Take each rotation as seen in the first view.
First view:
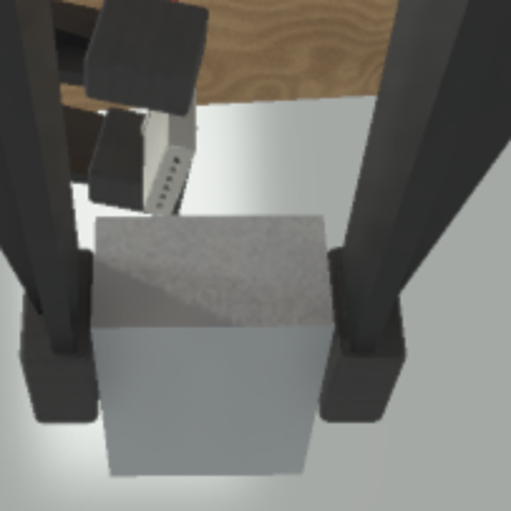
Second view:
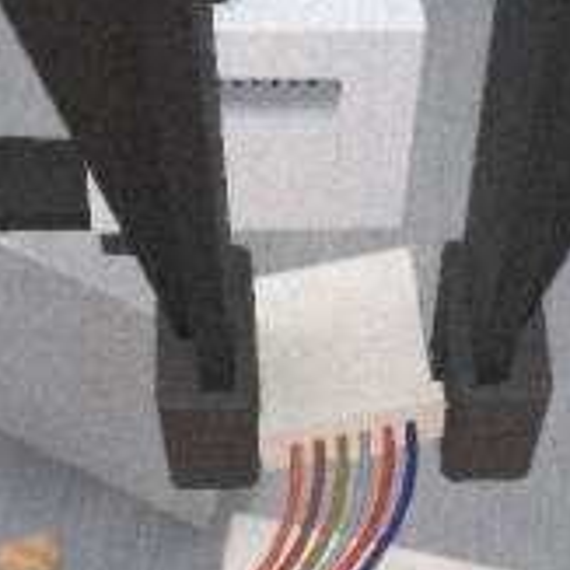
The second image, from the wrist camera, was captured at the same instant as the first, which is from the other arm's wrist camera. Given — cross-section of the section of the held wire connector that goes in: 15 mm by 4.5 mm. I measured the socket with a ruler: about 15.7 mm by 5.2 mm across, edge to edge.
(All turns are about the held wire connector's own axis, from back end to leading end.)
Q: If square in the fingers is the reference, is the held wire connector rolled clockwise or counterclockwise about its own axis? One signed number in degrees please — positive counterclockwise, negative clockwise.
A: -12
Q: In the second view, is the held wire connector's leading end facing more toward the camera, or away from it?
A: Away
